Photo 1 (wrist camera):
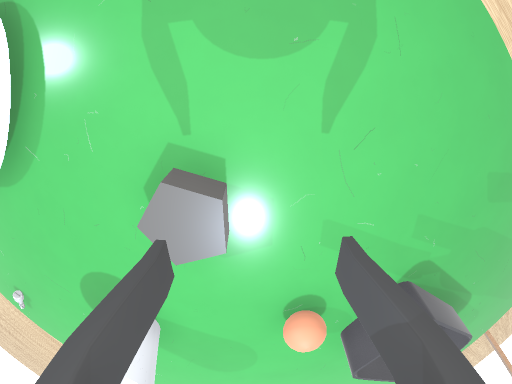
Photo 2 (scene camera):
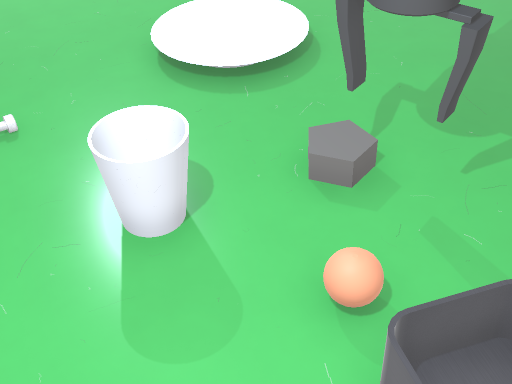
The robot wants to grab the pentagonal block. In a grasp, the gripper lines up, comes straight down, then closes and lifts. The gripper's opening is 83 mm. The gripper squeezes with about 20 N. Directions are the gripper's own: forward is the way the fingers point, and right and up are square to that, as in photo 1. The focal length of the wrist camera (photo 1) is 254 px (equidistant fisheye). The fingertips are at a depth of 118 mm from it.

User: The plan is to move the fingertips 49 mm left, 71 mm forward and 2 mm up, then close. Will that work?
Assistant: Yes
